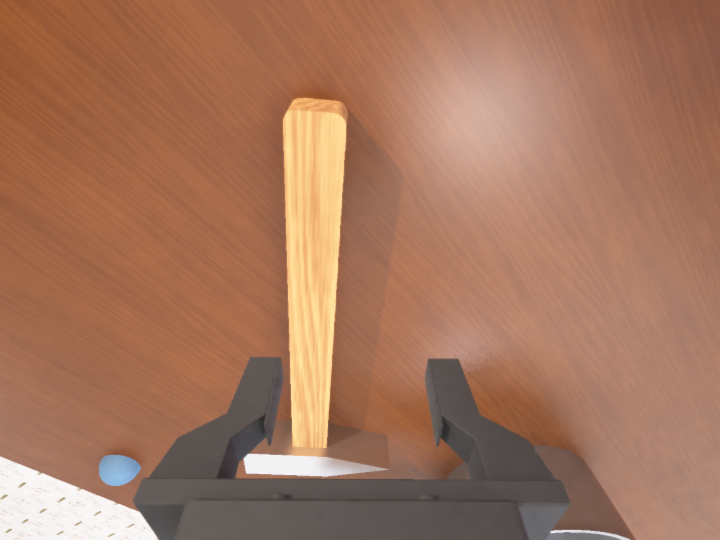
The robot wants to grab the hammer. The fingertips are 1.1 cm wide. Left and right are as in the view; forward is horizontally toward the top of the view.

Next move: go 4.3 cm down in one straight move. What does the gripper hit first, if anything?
Nothing
